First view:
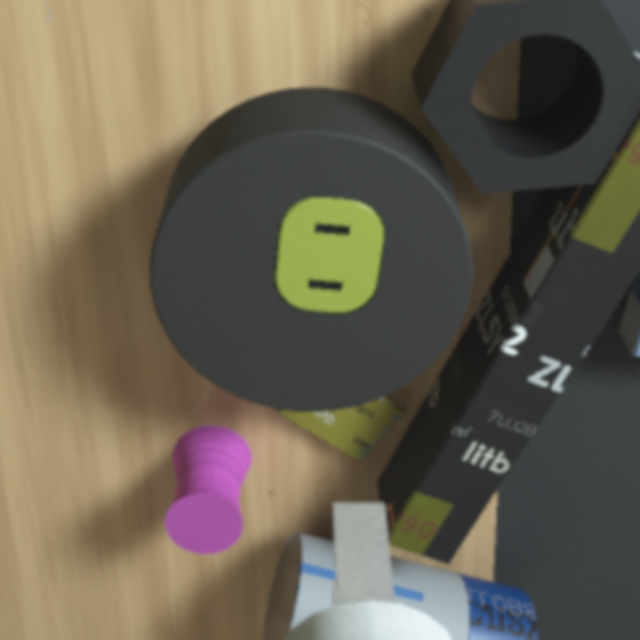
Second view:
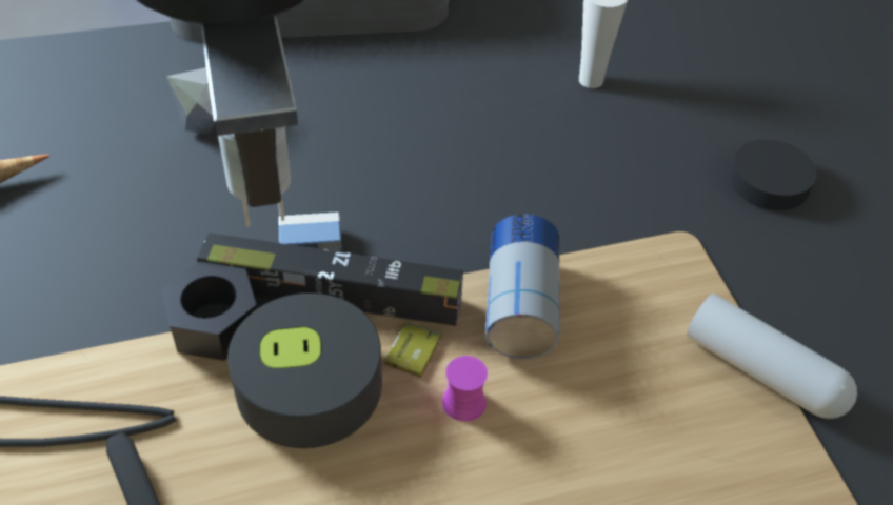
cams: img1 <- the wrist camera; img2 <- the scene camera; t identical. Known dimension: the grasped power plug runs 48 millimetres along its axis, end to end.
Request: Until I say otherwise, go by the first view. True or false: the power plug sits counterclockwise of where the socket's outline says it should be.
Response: True.
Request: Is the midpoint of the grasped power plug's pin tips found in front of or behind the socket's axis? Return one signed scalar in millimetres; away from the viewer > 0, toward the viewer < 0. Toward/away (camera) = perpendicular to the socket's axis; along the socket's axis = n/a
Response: -2.6
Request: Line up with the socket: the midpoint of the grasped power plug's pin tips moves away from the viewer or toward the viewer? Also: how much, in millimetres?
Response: 2.6 mm away
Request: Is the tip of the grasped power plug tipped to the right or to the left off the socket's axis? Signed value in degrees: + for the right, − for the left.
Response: 0
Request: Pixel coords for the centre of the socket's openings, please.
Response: [328, 257]
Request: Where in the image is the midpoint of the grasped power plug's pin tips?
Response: [357, 544]
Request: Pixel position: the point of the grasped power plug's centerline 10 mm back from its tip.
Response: [361, 608]
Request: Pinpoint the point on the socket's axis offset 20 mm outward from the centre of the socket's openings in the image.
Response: [331, 311]
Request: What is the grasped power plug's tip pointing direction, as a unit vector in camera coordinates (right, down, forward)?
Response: [0.00, -0.40, 0.92]
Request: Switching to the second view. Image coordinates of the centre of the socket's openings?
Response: [290, 347]
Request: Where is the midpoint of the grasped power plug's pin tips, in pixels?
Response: [264, 218]
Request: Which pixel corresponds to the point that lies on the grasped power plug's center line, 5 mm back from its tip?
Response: [263, 209]
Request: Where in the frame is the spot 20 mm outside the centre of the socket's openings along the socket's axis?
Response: [286, 318]
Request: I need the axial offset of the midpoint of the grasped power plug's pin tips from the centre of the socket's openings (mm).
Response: 79.3
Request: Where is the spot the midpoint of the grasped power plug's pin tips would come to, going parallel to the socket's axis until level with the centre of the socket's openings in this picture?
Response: [284, 345]
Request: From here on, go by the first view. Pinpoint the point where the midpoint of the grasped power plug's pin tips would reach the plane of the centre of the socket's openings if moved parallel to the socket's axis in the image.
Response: [336, 245]
